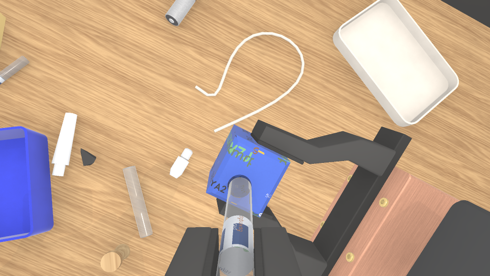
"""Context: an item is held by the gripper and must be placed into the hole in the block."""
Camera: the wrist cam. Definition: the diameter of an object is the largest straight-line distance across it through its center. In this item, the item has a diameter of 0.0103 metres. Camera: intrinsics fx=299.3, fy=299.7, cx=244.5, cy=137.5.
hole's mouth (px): (239, 186)
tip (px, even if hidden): (240, 187)
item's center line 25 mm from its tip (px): (238, 215)
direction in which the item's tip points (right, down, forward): [0.01, -0.26, 0.97]
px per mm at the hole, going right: 2.2

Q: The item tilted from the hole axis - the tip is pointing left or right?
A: right

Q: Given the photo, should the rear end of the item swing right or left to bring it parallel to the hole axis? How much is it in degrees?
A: 4 degrees right

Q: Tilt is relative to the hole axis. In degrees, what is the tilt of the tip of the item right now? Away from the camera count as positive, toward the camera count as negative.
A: -4°

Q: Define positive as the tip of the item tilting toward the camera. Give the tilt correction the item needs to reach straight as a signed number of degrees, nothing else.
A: -4
